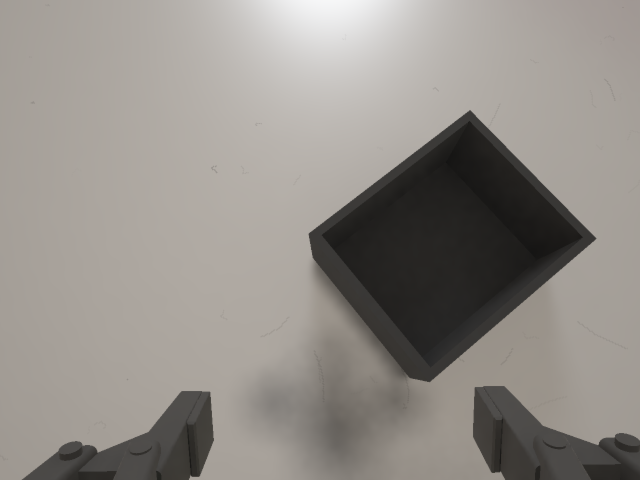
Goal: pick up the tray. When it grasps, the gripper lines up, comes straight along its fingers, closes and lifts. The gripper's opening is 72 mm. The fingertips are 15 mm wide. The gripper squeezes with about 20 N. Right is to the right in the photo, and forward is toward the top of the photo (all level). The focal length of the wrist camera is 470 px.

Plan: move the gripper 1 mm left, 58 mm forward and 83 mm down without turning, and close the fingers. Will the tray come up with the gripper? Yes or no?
Yes

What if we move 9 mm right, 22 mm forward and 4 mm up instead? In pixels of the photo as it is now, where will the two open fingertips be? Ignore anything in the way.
(246, 334) and (505, 329)

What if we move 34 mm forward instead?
(219, 292) and (463, 287)

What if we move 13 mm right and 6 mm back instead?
(258, 439) and (522, 435)
